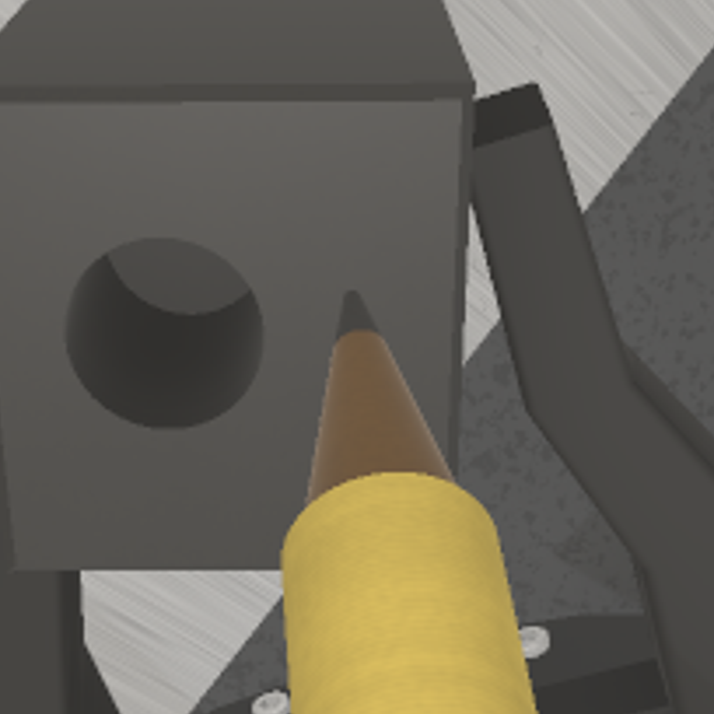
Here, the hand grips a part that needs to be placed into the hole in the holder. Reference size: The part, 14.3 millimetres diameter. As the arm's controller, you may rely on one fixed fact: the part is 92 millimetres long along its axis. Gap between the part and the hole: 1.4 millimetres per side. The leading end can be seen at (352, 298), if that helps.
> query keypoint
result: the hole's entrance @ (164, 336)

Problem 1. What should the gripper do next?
Swing the part's back end 4.7 deg left and 11.9 deg to the near side, pivoting on its leading end. Move the part 15 mm left and 7 mm to the far side. Then push it straight in.

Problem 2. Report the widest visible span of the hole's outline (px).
202 px

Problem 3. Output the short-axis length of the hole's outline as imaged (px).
188 px

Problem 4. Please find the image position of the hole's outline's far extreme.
(158, 428)

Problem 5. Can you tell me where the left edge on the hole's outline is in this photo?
(64, 326)

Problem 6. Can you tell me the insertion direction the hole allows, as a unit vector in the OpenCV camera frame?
[0.01, -0.52, 0.85]

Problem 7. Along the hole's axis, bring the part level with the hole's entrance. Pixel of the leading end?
(350, 272)

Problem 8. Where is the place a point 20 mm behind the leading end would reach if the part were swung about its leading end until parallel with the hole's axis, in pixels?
(357, 392)
